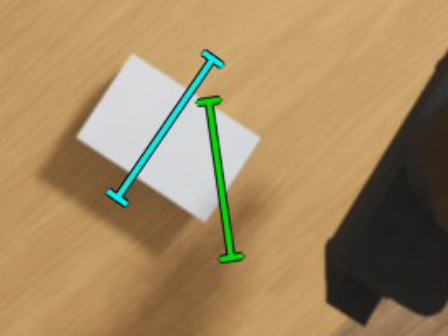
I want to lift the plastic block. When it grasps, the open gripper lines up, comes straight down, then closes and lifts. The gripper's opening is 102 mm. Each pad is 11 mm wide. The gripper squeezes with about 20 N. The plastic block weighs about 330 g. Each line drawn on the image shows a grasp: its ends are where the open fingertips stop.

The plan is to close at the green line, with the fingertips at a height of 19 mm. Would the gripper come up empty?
Yes
